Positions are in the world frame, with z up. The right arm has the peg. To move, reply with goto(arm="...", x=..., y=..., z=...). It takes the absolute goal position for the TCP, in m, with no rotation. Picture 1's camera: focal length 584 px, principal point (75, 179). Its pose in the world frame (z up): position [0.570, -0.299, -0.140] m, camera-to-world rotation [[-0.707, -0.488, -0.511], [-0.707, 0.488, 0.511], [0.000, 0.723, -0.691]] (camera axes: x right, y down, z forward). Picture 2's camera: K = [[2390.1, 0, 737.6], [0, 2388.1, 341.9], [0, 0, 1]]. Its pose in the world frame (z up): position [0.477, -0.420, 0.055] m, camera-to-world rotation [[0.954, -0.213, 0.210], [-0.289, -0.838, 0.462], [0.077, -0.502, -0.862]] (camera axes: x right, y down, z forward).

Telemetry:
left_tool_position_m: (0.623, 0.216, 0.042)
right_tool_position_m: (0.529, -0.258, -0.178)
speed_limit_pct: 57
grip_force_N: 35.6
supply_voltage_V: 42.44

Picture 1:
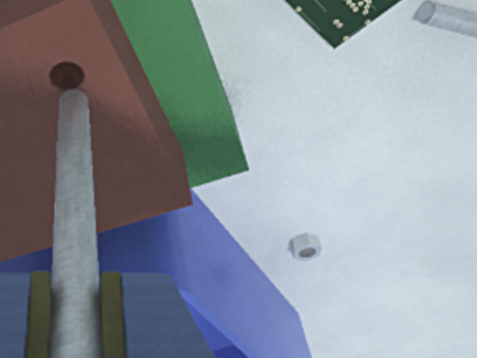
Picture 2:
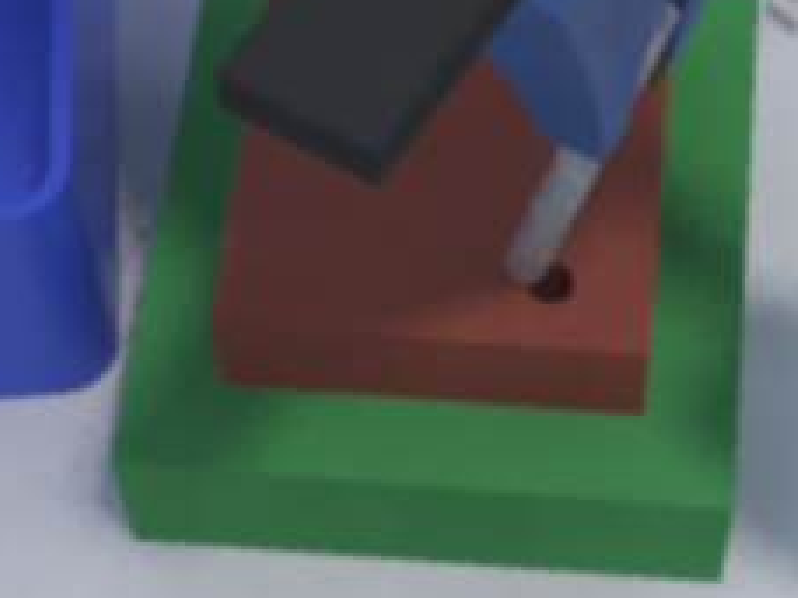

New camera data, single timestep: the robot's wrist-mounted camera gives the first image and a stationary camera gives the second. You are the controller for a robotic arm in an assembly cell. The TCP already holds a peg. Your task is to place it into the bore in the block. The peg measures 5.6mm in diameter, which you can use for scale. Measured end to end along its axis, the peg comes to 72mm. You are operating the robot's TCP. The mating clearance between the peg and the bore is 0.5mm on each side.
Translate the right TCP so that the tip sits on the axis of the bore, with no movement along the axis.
goto(arm="right", x=0.532, y=-0.260, z=-0.178)
